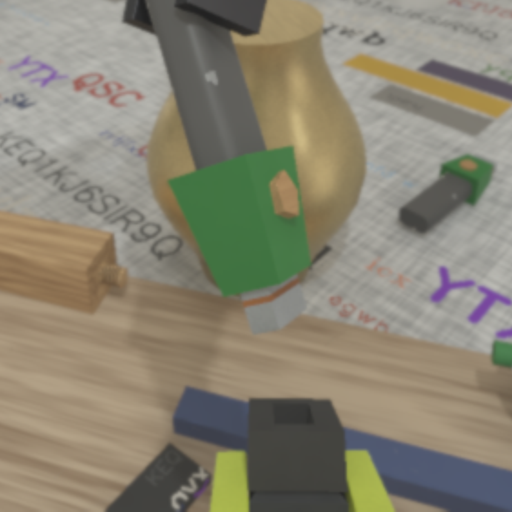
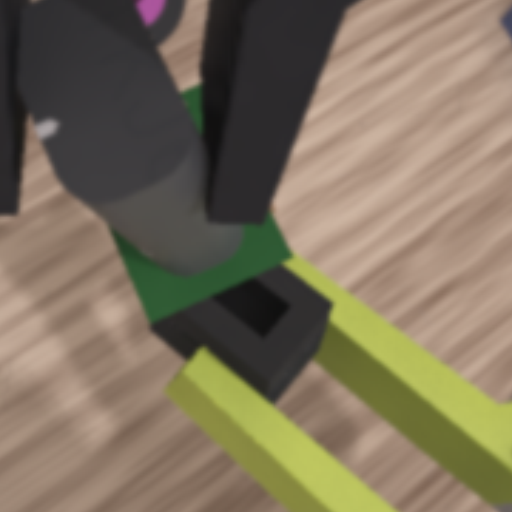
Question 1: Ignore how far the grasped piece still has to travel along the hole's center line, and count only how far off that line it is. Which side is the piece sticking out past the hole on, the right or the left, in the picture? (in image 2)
left
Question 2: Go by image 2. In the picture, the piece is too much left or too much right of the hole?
Too much left
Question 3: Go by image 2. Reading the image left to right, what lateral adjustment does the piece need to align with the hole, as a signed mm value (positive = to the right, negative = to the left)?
+4.7 mm
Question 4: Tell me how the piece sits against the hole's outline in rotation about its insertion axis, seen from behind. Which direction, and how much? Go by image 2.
Clockwise, 27 degrees
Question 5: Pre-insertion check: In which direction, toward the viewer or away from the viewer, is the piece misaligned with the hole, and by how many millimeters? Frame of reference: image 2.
Away from the viewer, 1.4 mm
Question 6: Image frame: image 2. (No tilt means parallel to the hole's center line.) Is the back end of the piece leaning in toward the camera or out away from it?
toward
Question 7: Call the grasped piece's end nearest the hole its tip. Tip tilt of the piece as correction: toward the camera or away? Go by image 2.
As correction, the tip should be tilted 15° toward the camera.
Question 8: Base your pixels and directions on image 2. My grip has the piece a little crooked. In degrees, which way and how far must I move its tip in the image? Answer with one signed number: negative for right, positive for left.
6°
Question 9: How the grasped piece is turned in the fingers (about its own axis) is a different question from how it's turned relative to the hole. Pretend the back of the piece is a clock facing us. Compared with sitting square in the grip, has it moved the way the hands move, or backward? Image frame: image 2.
It has moved backward, 25°.
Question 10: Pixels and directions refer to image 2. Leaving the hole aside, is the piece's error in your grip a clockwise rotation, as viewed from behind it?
No
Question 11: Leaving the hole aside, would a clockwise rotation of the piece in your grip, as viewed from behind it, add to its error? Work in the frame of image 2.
No
